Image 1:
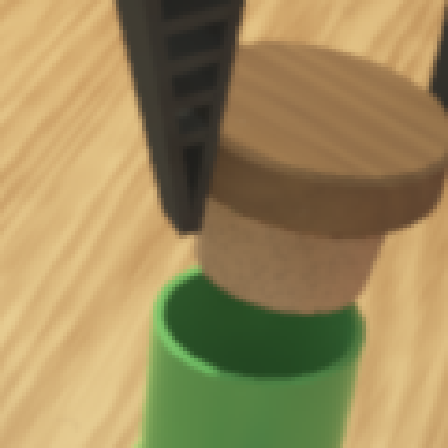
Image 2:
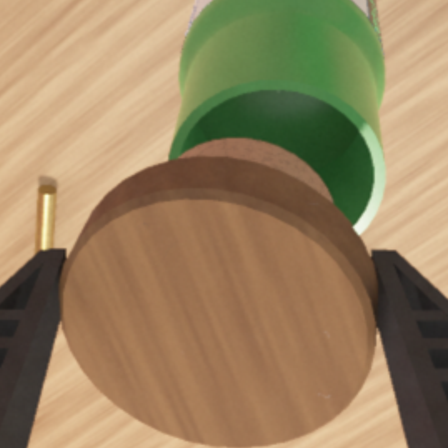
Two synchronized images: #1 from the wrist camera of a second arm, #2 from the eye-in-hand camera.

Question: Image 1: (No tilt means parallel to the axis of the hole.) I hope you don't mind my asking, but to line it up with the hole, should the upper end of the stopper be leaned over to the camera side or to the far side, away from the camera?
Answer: Camera side

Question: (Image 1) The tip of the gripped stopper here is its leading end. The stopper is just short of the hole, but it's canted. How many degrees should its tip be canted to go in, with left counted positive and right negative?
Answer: -5°

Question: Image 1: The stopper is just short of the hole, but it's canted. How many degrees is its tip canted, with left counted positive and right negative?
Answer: +5°

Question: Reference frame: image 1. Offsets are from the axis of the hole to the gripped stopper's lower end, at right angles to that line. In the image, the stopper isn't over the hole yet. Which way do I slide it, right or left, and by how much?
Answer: Left, 1.9 mm

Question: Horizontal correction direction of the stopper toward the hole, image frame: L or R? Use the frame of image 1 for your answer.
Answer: L

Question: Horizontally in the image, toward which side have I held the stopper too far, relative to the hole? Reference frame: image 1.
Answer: The right.

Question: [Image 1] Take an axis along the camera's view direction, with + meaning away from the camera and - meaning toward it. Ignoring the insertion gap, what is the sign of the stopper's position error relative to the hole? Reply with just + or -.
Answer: +
